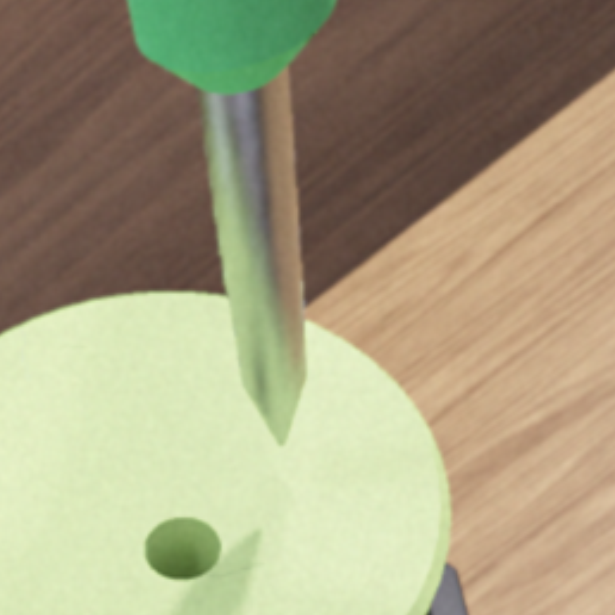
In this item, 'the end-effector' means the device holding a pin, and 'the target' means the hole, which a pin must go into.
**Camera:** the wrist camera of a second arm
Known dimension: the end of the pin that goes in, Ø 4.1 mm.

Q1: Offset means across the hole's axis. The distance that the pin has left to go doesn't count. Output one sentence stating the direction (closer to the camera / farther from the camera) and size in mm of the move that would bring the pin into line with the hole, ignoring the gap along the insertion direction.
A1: Move it 5.3 mm closer to the camera.

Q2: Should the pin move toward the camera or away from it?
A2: toward

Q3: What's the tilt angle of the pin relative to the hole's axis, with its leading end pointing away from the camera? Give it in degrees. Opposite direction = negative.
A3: 1

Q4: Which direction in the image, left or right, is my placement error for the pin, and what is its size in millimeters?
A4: Right, 6.8 mm

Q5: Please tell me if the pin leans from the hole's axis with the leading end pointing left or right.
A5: right

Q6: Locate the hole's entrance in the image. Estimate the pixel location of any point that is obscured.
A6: (182, 547)

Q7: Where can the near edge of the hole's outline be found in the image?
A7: (181, 580)

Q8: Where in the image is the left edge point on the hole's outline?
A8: (143, 547)

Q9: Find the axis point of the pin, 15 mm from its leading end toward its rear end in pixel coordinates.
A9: (259, 245)

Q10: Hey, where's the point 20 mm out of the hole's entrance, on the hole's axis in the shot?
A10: (163, 303)

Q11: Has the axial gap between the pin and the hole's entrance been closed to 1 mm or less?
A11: no

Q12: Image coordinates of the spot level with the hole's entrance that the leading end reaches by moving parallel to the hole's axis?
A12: (277, 488)

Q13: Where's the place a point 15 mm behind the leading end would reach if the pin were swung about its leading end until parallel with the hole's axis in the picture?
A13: (298, 237)
